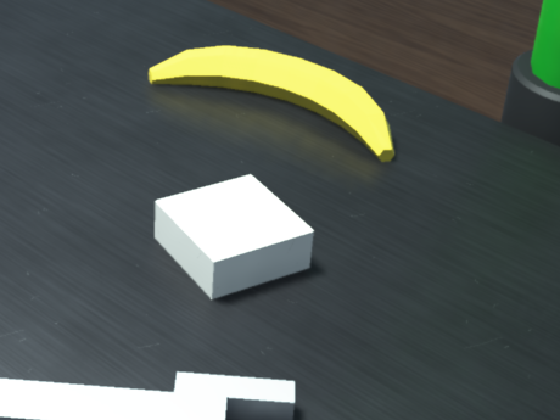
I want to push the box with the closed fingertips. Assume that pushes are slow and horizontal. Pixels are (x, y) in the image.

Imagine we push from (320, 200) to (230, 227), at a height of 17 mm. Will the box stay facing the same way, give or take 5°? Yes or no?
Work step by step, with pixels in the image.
In the image, it goes mostly left.
The center of mass is at (232, 234). Projected to the push's height, it's at (232, 225).
The push's line passes through the center of mass.
Pushing left, through the center of mass, slides it with almost no turn.
Answer: Yes
